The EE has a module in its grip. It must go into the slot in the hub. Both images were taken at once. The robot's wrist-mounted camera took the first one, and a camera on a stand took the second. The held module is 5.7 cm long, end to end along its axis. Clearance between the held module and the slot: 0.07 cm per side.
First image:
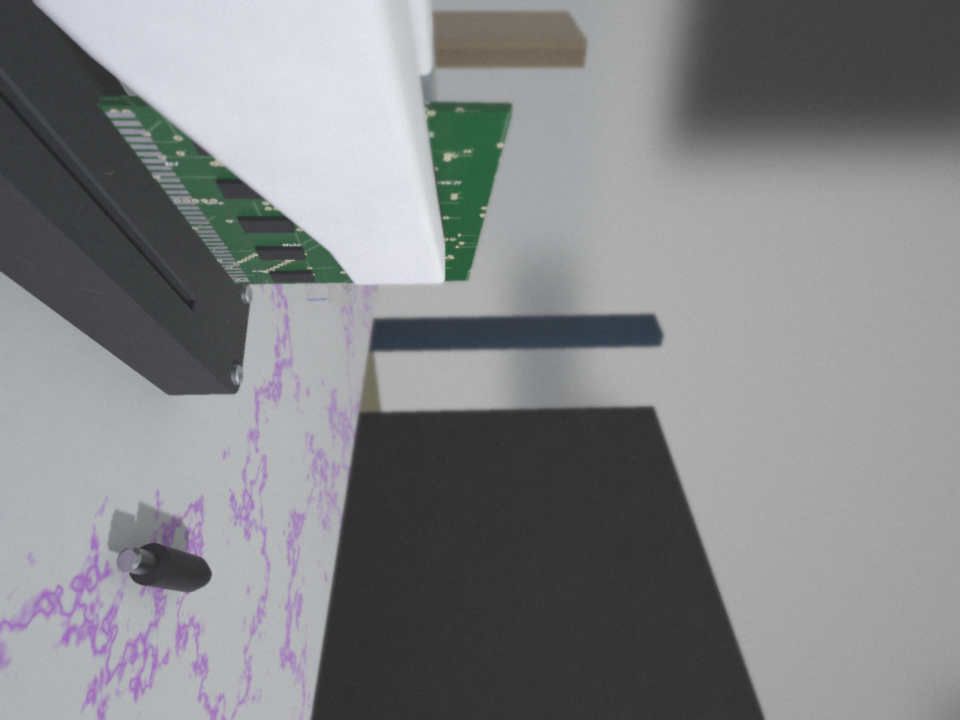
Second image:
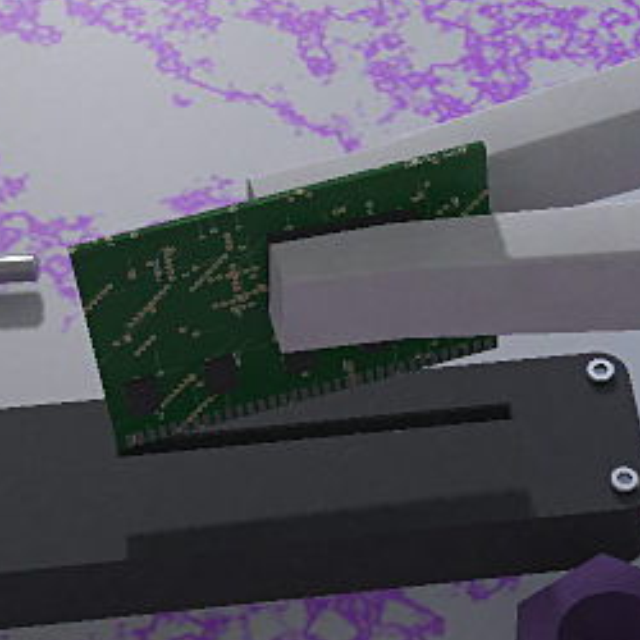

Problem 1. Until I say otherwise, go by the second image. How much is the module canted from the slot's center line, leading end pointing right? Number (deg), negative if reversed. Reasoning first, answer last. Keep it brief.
Leading end at (309, 395)
50 mm back along its center line: (282, 221)
If it were straight, that would be at (304, 209)
The difference has a component of 22.0 px left
At about 6.05 px/mm, that's 22.0 / 6.05 = 3.6 mm
Its back end leans asin(3.6 / 50) = 4° that way, so its leading end points right
=> 4

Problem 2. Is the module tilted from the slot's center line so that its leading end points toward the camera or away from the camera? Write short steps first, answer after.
If it were straight, the module would be seen about 38° from end-on
It's seen about 36° from end-on
Its back end leans 38 - 36 = 2° toward the camera, so its leading end points away from the camera
=> Away

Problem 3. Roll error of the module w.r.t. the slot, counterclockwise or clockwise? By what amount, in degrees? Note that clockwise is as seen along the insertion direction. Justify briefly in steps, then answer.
Across its leading end, its midline runs from (125, 445) to (489, 347)
Matched to the slot, that would run from (121, 422) to (495, 369)
So it's rolled about 9° counterclockwise
=> Counterclockwise, 9 degrees

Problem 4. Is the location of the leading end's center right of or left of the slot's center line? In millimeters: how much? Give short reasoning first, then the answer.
Leading end at (309, 395), slot at (315, 430)
Gap along the axis ≈ 11.5 mm
Pushed straight in, it lands at (310, 435)
Its miss has a component of 5.1 px left
Scale that way ≈ 5.49 px/mm
Offset = 5.1 / 5.49 = 0.9 mm
=> Left, 0.9 mm

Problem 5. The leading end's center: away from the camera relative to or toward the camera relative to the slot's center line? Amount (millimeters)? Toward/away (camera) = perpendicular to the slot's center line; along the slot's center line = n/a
Toward, 1.1 mm

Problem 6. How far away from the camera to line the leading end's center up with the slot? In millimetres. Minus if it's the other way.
1.1
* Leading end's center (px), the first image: (185, 216)
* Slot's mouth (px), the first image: (119, 218)
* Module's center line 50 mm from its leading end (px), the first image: (450, 215)
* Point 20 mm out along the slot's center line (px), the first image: (228, 217)
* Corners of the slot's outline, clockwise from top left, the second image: (118, 442), (507, 404), (510, 417), (119, 455)
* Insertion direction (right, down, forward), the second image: [-0.04, 0.69, 0.72]
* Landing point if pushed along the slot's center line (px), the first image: (123, 217)

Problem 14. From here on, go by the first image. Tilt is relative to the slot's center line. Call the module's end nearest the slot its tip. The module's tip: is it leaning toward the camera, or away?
toward

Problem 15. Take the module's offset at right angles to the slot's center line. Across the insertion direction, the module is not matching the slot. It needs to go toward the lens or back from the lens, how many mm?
Toward the lens, 1.4 mm.
